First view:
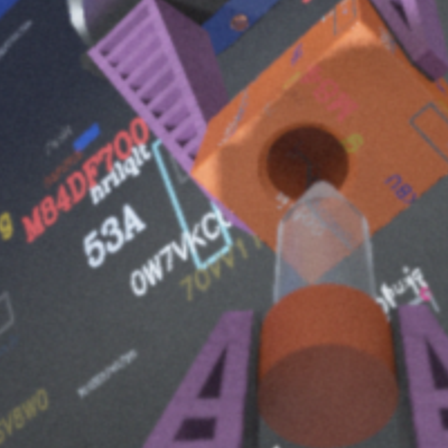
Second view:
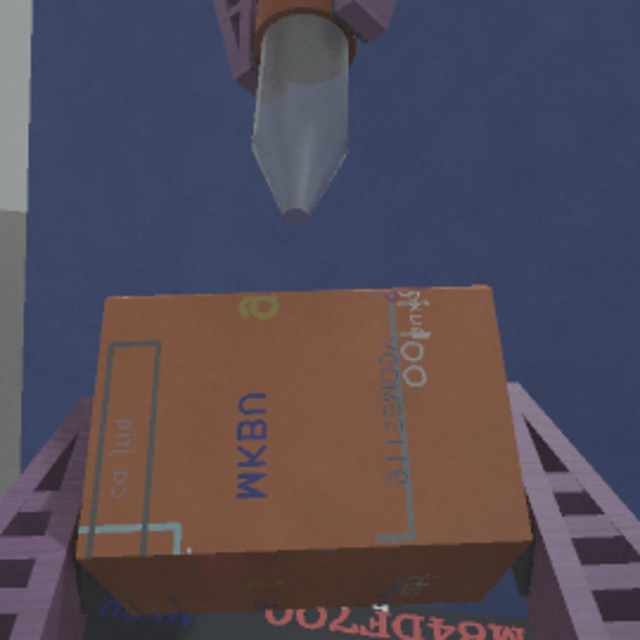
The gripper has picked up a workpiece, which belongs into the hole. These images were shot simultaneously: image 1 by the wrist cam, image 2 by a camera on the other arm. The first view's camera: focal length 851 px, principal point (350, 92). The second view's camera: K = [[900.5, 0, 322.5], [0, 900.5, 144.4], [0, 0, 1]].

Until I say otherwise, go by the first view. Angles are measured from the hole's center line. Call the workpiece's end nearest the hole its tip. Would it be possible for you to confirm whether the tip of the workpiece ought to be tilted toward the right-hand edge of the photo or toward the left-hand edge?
It ought to be tilted toward the right-hand edge.

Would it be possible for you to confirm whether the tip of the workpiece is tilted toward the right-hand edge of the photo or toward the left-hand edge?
It is tilted toward the left-hand edge.

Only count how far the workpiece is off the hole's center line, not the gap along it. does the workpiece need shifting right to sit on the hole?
no

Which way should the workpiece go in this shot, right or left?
It should go left.

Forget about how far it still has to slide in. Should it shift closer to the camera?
No

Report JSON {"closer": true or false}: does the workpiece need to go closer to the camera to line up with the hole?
{"closer": false}

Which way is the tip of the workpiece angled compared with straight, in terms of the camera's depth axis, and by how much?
Toward the camera, 7°
